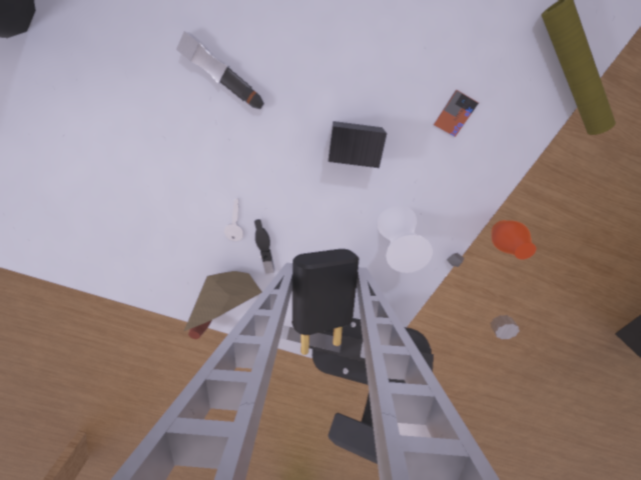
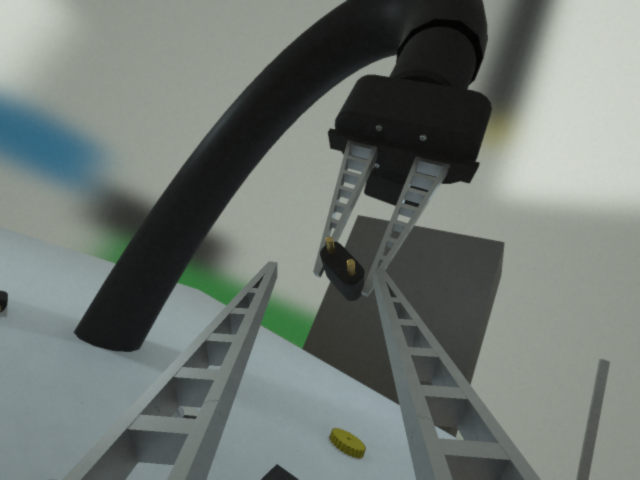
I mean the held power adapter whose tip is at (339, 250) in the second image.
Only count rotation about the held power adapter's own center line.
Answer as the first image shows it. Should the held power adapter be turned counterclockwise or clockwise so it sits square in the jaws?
clockwise
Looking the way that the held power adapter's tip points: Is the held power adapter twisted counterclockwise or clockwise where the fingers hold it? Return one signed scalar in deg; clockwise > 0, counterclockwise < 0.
-27
